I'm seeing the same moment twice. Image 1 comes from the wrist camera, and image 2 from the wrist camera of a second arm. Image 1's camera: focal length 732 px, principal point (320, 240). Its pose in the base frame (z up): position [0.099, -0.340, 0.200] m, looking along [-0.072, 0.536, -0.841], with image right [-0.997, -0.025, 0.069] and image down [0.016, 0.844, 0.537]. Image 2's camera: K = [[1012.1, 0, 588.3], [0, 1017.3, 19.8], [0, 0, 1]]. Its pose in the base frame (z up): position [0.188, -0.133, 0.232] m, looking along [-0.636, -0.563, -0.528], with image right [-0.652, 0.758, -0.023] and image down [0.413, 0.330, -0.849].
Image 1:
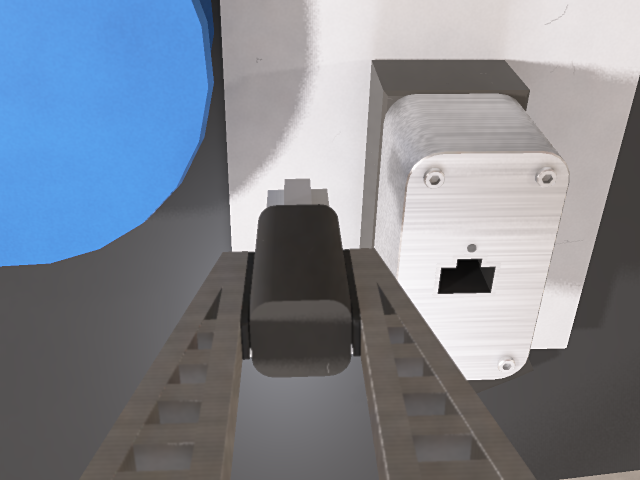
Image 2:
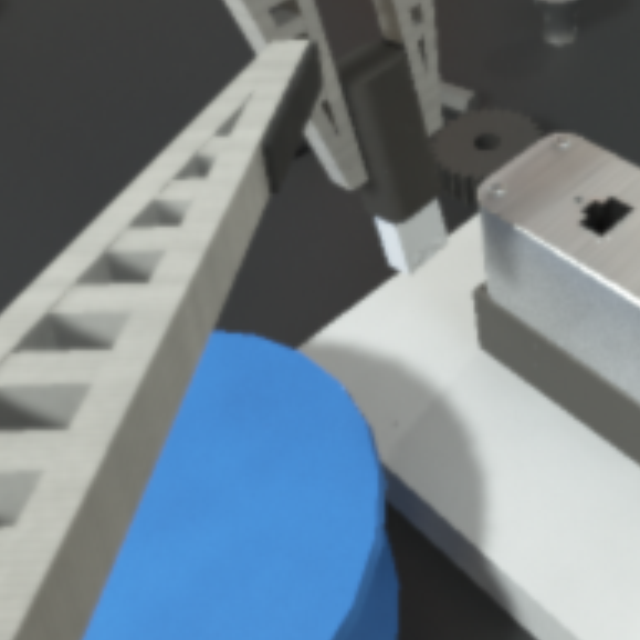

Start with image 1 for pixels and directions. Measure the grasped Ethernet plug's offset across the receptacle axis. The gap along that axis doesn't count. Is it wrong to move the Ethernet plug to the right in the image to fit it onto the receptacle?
No

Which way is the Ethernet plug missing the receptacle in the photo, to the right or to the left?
It's missing it to the left.

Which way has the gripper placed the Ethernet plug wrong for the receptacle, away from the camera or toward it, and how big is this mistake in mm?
Toward the camera, 31.4 mm.

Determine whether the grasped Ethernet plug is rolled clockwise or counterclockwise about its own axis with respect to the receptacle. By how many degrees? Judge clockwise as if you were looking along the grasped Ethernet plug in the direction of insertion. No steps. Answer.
counterclockwise, 2 deg

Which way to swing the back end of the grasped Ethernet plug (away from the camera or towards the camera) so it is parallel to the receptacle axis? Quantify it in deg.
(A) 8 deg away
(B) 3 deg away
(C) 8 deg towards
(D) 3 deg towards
A

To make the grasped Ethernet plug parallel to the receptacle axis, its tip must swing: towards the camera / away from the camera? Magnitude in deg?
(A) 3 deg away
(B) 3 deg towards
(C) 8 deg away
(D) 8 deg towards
D

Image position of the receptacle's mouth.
(466, 280)

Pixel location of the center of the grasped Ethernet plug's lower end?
(297, 204)

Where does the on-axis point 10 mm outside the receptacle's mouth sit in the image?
(477, 308)

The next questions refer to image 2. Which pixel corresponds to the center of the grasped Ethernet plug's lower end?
(419, 254)

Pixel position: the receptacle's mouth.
(606, 216)

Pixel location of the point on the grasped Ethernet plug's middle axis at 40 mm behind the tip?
(375, 101)

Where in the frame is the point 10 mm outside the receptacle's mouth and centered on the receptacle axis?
(605, 182)

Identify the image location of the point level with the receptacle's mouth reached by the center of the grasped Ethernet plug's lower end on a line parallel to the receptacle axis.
(421, 265)

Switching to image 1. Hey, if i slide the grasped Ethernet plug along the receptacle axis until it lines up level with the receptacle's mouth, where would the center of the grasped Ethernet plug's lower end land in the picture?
(297, 197)

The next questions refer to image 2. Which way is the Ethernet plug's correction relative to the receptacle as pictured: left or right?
Right
